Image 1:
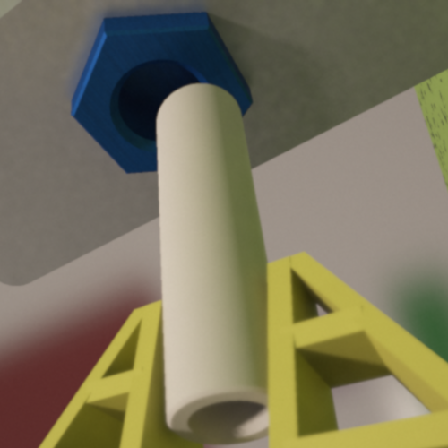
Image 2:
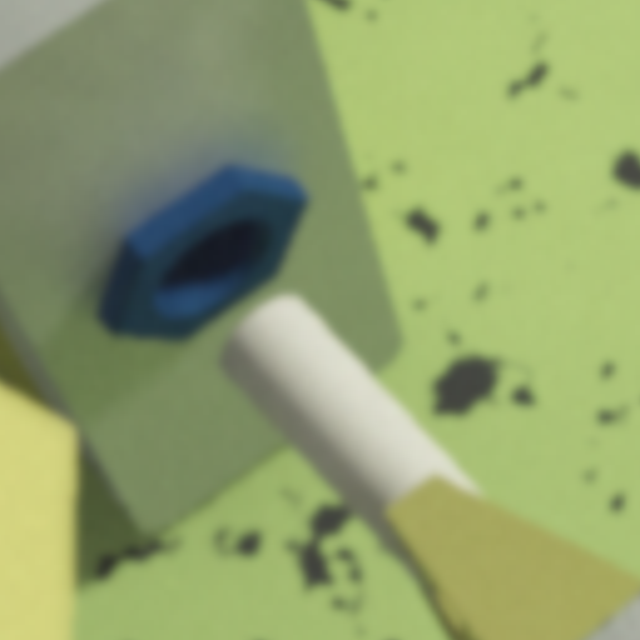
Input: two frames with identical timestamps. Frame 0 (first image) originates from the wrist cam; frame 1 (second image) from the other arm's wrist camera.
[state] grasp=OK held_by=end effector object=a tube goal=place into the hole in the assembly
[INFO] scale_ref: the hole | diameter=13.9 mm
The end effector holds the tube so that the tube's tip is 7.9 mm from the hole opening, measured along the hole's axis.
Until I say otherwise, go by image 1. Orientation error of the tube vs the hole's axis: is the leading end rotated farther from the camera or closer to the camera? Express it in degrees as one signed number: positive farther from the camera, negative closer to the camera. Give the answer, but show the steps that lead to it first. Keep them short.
If it were straight, the tube would be seen about 38° from end-on
It's seen about 34° from end-on
Its tail end leans 38 - 34 = 4° closer to the camera, so its leading end points farther from the camera
=> +4

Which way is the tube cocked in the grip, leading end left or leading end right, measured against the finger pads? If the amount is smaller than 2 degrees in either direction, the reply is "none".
left

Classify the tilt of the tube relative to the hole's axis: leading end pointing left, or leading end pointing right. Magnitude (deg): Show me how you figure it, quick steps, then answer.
Leading end at (199, 124)
30 mm back along its center line: (216, 282)
If it were straight, that would be at (224, 290)
The difference has a component of 7.5 px left
At about 8.58 px/mm, that's 7.5 / 8.58 = 0.9 mm
Its tail end leans asin(0.9 / 30) = 2° that way, so its leading end points right
=> right, 2 degrees

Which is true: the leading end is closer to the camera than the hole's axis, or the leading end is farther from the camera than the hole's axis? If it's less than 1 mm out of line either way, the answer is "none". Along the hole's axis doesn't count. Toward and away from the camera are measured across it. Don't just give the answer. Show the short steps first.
Image 1: leading end at (199, 124), hole at (162, 110)
Image 2: leading end at (260, 335), hole at (213, 268)
Let g be the gap along the axis, d the offset away from image 1's camera, and s the offset to the right in image 1
s ≈ 5.2 mm
In image 1 it looks 2.3 mm out along the axis: 0.59 g + 0.81 d - 0.04 s = 2.3
In image 2 it looks 9.7 mm out along the axis: 0.9 g - 0.24 d + 0.37 s = 9.7
Solving: g = 7.9 mm, d = -2.7 mm
=> closer

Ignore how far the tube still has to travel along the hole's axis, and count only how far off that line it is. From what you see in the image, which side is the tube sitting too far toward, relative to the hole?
The right
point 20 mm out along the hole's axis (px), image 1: (171, 202)
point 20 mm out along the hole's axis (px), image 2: (311, 389)
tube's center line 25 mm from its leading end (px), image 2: (393, 479)
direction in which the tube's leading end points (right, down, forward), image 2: [-0.68, -0.67, 0.29]
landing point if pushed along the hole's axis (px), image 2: (222, 288)
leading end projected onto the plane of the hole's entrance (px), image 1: (194, 90)

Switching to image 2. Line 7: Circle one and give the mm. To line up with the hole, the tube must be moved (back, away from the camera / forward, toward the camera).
Forward, toward the camera, 5.8 mm
